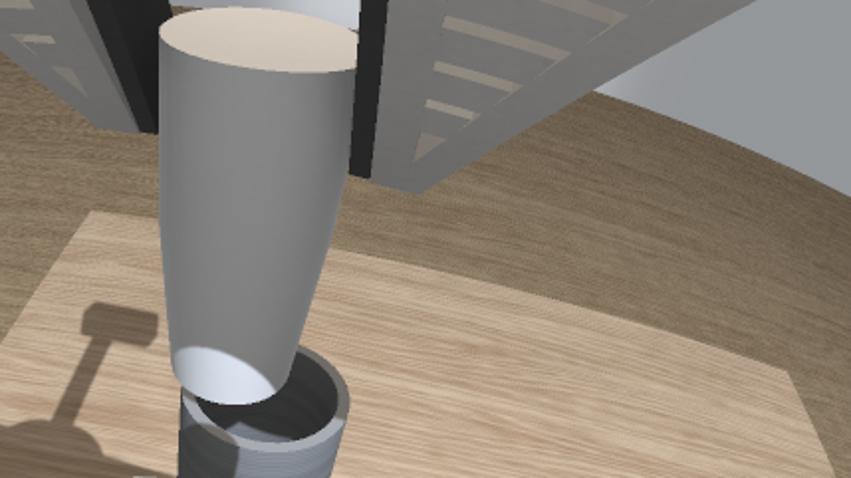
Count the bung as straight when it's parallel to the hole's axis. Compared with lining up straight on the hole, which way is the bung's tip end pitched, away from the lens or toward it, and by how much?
Away from the lens, 3°

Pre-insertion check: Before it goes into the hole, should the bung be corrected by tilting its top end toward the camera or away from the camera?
Its top end should be tilted 3° away from the camera.

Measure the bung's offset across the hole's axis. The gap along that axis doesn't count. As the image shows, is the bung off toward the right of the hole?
No

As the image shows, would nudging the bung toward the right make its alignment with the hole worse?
No
